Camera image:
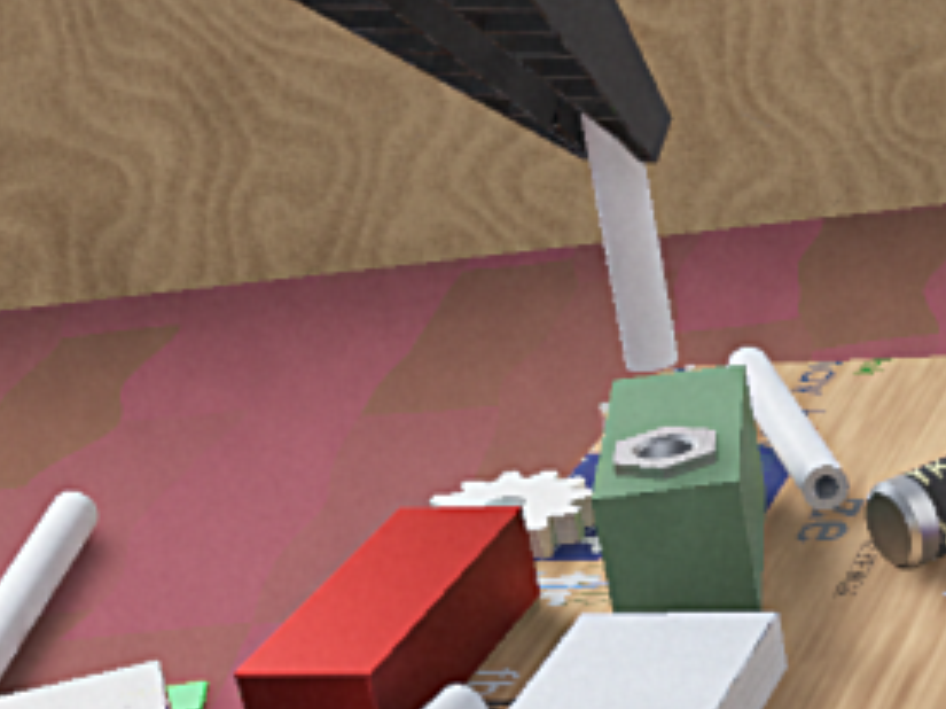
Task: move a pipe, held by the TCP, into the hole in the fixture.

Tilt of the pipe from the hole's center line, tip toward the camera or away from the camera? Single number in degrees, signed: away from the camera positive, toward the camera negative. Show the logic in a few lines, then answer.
If it were straight, the pipe would be seen about 72° from end-on
It's seen about 72° from end-on
Its back end leans 72 - 72 = 0°
So: 0

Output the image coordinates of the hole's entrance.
(664, 446)

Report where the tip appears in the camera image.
(652, 362)

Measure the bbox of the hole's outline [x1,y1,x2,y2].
[636, 435, 692, 457]

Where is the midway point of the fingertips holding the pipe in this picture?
(627, 139)

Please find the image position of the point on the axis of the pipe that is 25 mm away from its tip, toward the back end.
(635, 266)

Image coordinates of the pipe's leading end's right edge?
(678, 358)

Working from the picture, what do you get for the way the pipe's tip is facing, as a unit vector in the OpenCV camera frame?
[0.12, 0.86, 0.50]

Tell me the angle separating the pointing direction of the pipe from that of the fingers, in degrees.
45

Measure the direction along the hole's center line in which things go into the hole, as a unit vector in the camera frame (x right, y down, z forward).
[0.12, 0.86, 0.50]

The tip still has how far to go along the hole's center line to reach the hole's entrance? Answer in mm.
22.4 mm

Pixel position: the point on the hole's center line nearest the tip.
(650, 362)

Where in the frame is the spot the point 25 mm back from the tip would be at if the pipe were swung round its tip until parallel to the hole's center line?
(635, 266)

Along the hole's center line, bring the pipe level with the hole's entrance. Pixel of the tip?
(667, 446)

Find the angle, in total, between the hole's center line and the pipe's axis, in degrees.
0
